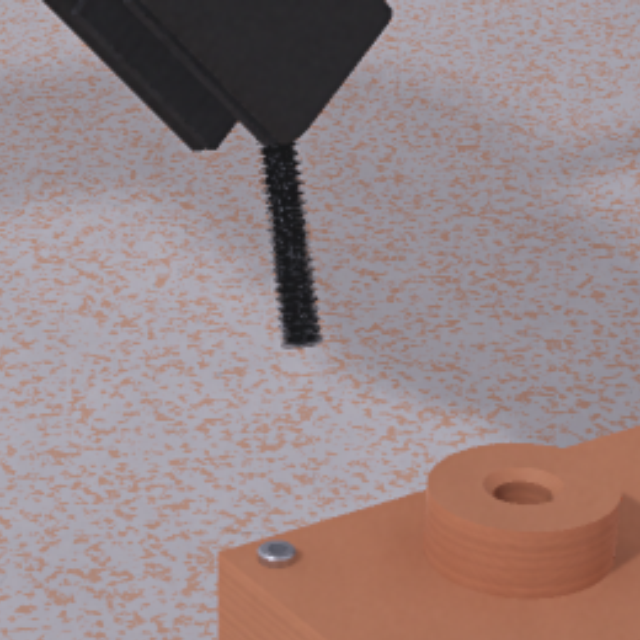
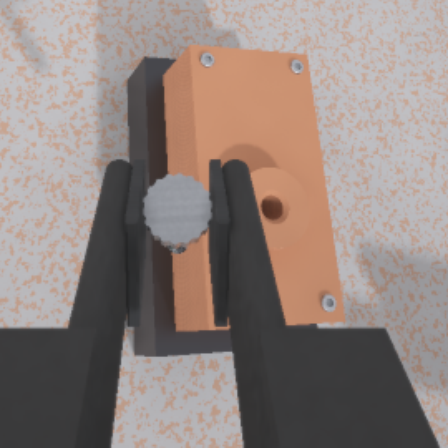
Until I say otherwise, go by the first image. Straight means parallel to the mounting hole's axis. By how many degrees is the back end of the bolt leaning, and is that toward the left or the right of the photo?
9.0°, toward the left.
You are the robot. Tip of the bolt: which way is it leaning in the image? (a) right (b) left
a
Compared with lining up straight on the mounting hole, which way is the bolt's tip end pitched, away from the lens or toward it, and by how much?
Toward the lens, 16.4°
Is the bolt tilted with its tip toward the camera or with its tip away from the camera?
It's tilted 16.4° with its tip toward the camera.
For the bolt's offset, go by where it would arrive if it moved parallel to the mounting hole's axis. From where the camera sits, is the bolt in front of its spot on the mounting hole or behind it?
behind
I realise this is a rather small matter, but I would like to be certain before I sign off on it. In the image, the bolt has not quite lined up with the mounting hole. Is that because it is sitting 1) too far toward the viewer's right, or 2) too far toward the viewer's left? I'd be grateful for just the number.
2
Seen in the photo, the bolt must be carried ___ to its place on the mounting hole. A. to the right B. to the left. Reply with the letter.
A
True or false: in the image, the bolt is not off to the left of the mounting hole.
False
